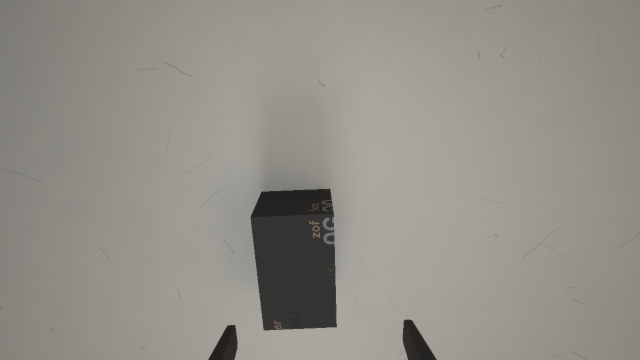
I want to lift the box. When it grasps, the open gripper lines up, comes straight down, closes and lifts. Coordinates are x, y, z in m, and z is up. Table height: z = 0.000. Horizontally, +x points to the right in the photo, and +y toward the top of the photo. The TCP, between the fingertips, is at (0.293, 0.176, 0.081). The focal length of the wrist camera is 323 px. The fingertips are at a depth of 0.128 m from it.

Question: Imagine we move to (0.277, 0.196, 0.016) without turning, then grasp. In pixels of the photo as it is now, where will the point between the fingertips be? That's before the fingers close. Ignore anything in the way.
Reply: (288, 216)

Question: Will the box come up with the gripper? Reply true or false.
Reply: true

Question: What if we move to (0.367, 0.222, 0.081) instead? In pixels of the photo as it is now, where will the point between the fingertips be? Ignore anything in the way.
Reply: (527, 227)

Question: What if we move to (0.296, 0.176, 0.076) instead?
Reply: (326, 322)
